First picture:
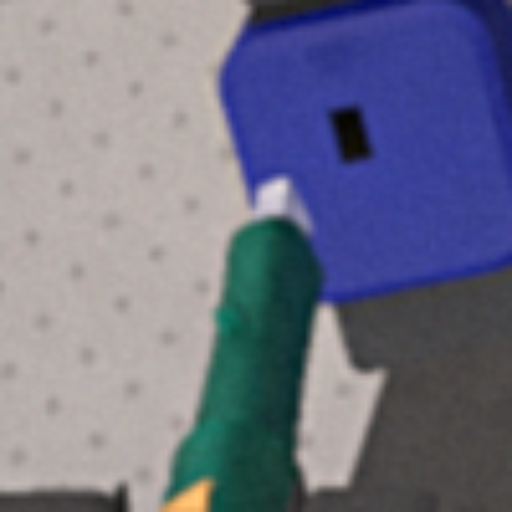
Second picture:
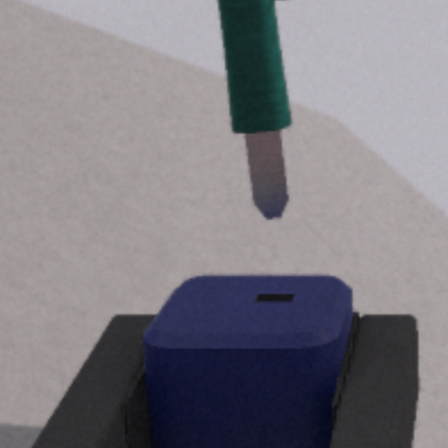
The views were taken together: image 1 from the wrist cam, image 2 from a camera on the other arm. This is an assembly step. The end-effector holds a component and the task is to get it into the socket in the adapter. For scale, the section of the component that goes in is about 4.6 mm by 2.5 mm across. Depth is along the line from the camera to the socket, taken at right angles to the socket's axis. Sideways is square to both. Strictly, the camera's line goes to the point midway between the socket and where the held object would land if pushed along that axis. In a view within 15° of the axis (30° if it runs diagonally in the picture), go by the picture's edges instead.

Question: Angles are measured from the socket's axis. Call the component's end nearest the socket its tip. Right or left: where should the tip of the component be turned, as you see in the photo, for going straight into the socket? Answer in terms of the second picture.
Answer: left
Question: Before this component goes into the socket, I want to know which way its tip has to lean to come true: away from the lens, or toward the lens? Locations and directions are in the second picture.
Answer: Toward the lens
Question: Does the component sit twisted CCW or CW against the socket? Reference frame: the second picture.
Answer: It sits twisted 9° CCW.
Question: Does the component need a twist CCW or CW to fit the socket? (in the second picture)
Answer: It needs a 9° twist CW.
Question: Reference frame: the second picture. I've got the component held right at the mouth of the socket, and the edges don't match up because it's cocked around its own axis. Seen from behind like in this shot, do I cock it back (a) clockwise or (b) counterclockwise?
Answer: a
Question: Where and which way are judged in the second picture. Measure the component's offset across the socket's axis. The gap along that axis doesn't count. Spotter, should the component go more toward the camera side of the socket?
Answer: Yes
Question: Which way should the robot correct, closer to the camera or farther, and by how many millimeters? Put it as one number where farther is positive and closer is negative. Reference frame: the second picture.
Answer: -4.0 mm
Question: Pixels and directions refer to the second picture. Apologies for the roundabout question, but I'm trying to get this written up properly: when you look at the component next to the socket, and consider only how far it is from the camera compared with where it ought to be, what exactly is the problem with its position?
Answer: It's too far from the camera
